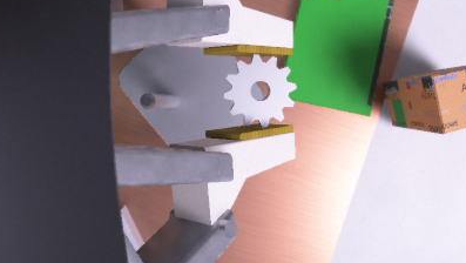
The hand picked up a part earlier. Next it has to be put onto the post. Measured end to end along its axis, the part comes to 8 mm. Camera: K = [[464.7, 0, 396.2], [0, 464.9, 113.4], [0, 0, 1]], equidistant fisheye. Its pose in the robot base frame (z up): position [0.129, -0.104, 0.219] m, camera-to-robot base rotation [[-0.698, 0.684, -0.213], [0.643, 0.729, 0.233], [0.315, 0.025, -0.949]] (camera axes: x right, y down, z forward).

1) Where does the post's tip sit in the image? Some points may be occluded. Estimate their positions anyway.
[147, 101]
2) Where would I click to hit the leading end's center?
[258, 90]
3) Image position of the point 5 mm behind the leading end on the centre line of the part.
[259, 90]
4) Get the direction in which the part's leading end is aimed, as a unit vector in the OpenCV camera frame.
[-0.37, -0.06, 0.93]
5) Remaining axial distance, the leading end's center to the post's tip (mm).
Hard to tell when looking along the axis: probably 8 to 25 mm. A look from the side would help.
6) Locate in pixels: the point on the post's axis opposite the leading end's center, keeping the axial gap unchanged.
[136, 101]
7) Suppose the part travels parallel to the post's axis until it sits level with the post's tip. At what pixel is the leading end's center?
[257, 91]
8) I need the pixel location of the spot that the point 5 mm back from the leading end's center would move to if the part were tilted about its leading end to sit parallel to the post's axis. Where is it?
[258, 90]
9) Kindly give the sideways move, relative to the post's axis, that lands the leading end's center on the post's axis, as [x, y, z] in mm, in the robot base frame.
[29.2, -23.1, 0.0]
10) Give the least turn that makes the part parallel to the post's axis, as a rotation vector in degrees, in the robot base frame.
[4, 1, 0]
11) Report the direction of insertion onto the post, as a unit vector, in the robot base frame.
[0.00, 0.00, -1.00]
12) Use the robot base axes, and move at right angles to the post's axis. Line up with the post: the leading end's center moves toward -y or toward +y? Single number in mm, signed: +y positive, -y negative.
-23.1
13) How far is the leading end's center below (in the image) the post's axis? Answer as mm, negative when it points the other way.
-2.8
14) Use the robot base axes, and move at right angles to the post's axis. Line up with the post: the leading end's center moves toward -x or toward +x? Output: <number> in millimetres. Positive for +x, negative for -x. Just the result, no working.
29.2
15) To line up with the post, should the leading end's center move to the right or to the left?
Left
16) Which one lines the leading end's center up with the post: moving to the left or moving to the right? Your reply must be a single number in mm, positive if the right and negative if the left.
-37.2
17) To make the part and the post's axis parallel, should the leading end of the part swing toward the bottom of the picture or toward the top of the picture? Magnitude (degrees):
2.3 degrees down
